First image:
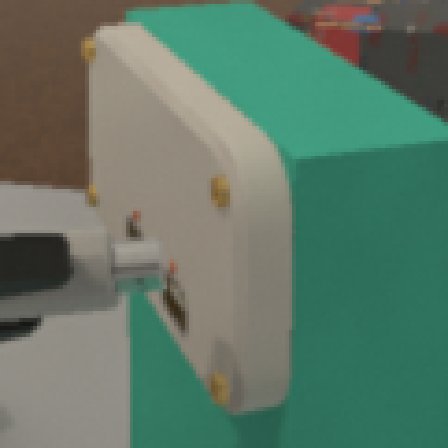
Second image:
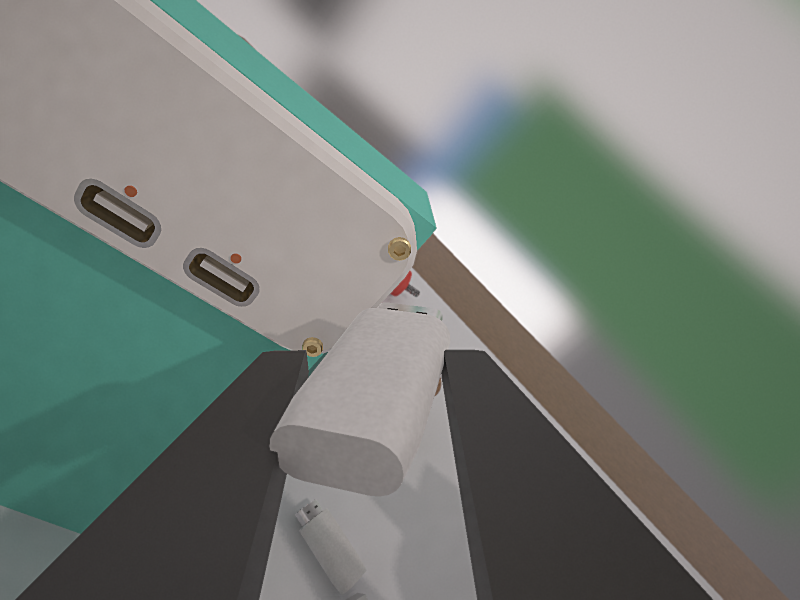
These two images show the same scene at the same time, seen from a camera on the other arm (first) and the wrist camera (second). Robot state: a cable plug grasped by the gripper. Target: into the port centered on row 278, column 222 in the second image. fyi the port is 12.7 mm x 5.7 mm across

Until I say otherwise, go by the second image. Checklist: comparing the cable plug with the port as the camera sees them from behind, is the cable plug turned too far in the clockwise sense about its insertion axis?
No
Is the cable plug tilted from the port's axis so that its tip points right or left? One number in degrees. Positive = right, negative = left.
17
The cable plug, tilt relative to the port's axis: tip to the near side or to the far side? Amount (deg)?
Far side, 1°
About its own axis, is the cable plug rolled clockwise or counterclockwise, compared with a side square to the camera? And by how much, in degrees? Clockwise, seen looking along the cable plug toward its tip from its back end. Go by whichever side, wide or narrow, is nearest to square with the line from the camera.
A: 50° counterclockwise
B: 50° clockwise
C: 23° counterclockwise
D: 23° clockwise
C
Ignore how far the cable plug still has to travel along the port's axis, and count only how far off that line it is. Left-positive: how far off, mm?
-36 mm
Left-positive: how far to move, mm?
36 mm
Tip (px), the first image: [163, 263]
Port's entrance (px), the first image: [173, 299]
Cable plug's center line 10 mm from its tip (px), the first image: [85, 271]
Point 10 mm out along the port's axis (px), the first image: [112, 309]
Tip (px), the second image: [409, 317]
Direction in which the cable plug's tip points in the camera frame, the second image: [0.24, -0.38, 0.89]
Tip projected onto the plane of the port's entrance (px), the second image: [407, 288]
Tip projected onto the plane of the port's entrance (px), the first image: [241, 252]
